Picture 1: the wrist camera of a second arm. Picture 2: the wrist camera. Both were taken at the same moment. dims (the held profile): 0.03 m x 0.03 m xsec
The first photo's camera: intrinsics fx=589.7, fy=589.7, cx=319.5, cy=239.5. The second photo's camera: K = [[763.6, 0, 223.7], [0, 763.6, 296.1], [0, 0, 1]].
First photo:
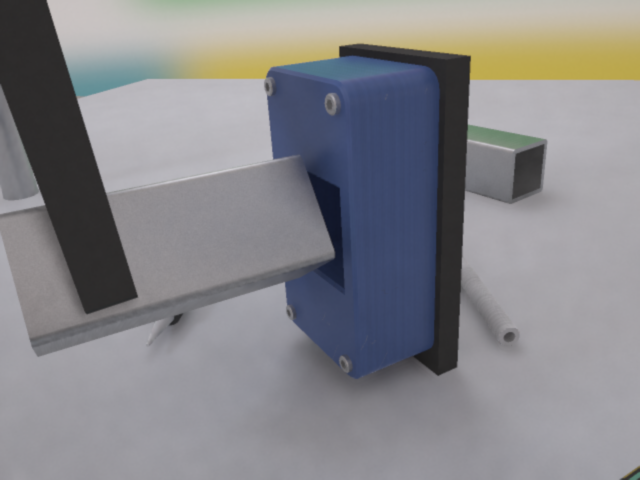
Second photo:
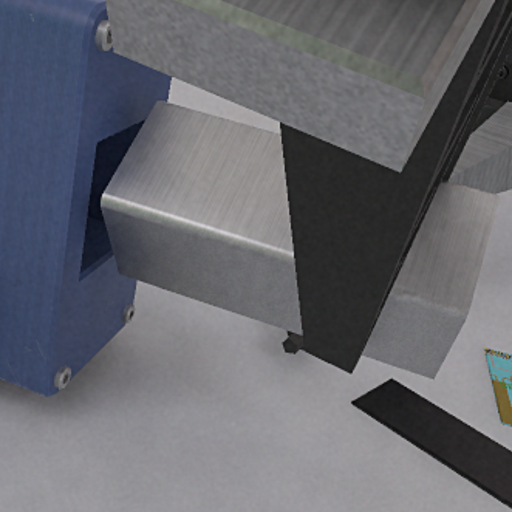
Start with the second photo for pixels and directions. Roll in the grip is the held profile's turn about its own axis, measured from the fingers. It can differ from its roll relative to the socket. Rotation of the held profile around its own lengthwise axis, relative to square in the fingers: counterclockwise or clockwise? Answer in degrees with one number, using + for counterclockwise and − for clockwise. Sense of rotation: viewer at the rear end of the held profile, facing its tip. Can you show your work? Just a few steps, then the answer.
Across its tip, its midline runs from (110, 242) to (166, 142)
Square in the fingers, that would run from (110, 243) to (166, 141)
So it's rolled about 1° clockwise
Answer: -1

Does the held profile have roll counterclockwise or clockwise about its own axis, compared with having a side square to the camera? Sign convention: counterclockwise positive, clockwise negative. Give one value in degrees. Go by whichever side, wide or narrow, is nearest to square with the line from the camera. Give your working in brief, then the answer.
Across its tip, its midline runs from (110, 242) to (166, 142)
Square to the camera, that would run from (120, 254) to (158, 125)
So it's rolled about 33° clockwise
Answer: -33

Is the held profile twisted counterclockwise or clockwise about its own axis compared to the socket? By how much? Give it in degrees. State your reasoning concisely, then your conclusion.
Across its tip, its midline runs from (110, 242) to (166, 142)
Matched to the socket, that would run from (109, 209) to (164, 173)
So it's rolled about 35° counterclockwise
Answer: counterclockwise, 35°

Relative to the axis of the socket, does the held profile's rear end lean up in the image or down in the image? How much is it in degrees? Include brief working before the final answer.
Tip at (139, 190)
50 mm back along its center line: (354, 256)
If it were straight, that would be at (353, 259)
The difference has a component of 2.9 px up in the image
At about 4.75 px/mm, that's 2.9 / 4.75 = 0.6 mm
Its rear end leans asin(0.6 / 50) = 1° that way, so its tip points down in the image
Answer: up, 1°

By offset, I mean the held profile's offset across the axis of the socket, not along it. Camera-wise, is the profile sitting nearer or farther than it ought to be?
nearer

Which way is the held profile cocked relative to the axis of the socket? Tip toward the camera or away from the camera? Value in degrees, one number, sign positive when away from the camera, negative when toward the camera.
0

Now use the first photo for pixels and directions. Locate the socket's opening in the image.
(313, 224)

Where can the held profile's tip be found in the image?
(298, 219)

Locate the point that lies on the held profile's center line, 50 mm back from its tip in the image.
(121, 264)

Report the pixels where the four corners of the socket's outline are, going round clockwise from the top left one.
(285, 163), (338, 189), (343, 291), (293, 253)

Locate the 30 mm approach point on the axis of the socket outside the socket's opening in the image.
(216, 251)

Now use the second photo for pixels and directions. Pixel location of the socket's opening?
(120, 194)

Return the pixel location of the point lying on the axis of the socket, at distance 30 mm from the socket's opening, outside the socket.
(243, 234)

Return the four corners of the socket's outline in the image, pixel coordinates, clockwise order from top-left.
(98, 145), (157, 117), (138, 233), (81, 277)

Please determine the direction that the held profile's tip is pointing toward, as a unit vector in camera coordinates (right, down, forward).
[-0.93, -0.31, 0.20]

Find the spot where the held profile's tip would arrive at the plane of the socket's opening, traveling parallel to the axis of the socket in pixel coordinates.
(121, 184)

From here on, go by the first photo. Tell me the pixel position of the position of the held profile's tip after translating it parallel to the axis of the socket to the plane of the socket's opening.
(312, 216)
